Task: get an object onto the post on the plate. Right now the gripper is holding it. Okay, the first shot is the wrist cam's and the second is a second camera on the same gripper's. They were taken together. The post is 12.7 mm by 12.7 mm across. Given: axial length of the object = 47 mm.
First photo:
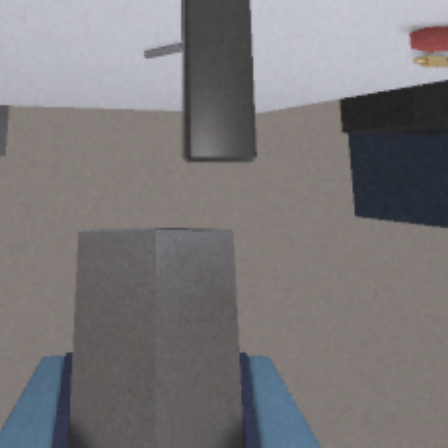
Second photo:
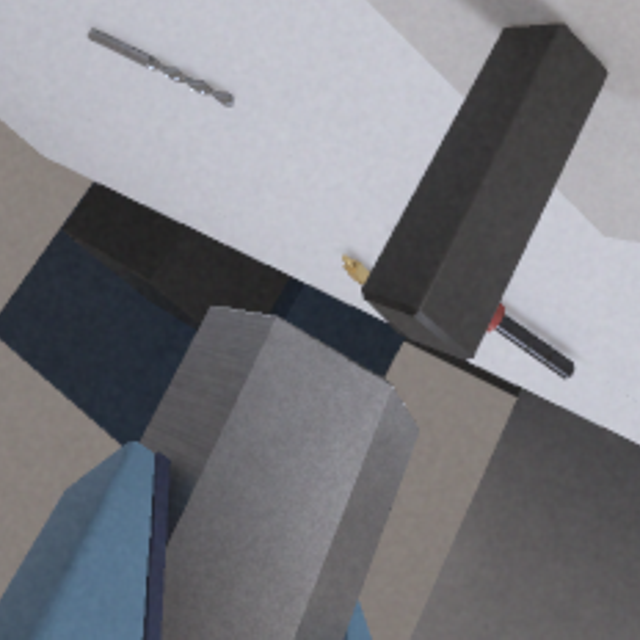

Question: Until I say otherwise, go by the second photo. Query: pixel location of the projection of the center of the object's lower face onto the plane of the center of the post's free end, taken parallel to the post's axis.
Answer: (358, 282)
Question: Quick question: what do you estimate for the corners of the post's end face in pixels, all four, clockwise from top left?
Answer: (363, 298), (413, 316), (464, 360), (411, 339)
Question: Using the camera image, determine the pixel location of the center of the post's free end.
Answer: (412, 328)
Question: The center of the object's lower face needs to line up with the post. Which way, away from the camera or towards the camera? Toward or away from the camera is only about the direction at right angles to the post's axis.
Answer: away
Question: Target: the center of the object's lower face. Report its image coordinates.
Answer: (313, 364)
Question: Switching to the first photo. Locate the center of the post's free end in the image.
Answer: (218, 162)
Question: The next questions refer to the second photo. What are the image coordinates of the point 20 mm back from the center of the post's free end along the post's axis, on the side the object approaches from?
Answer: (341, 467)
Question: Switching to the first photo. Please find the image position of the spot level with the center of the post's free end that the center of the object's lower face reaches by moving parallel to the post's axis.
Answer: (156, 161)
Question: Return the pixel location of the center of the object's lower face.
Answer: (155, 231)
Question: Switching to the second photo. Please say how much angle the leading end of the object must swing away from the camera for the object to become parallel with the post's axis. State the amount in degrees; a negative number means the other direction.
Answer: -6.0
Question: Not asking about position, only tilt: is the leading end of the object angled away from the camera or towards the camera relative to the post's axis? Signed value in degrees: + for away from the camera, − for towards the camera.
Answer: 6.0
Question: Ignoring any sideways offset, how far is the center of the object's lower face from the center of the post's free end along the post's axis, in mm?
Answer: 12.1 mm
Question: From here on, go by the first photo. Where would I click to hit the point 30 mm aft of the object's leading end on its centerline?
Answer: (156, 434)
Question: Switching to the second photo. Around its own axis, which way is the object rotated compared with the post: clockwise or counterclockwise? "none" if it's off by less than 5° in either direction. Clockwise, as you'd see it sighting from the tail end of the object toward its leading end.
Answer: none
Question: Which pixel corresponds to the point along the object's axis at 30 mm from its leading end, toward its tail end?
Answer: (201, 616)
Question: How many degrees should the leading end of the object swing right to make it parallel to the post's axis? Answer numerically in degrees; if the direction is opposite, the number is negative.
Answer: 5.0
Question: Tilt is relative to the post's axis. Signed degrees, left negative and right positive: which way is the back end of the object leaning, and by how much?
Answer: +5.0°
